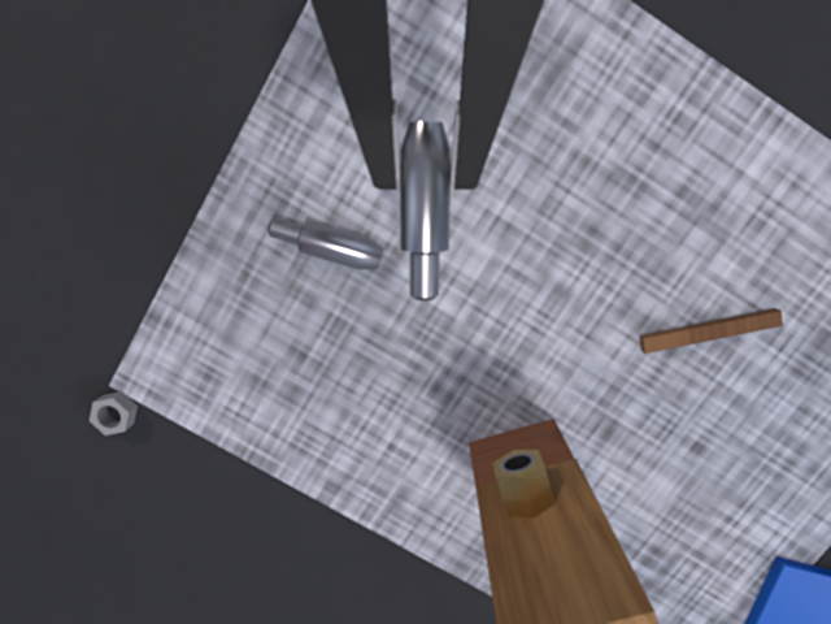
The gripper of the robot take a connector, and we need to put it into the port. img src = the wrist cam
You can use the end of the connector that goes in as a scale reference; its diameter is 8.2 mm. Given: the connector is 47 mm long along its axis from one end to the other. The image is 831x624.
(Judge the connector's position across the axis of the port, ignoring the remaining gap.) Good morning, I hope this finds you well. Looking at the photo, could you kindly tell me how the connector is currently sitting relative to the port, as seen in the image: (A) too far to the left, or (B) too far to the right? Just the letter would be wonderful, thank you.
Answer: A
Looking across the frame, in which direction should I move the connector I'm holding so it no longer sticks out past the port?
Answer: To the right.
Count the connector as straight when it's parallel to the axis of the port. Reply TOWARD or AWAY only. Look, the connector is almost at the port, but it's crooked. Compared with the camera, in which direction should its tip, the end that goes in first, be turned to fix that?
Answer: TOWARD
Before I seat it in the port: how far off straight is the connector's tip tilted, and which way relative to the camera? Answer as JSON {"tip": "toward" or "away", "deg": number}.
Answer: {"tip": "away", "deg": 2}
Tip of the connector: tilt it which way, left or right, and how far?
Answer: 18° to the right
